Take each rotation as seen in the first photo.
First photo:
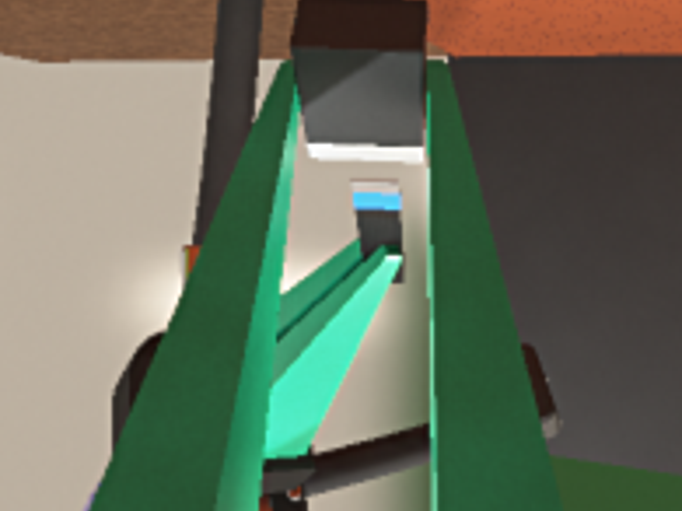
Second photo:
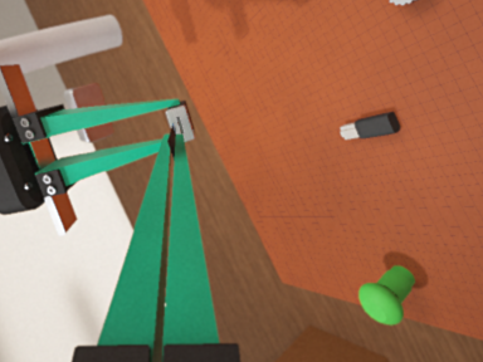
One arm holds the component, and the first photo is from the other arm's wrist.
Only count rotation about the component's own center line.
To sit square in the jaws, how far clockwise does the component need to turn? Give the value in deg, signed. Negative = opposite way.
-16
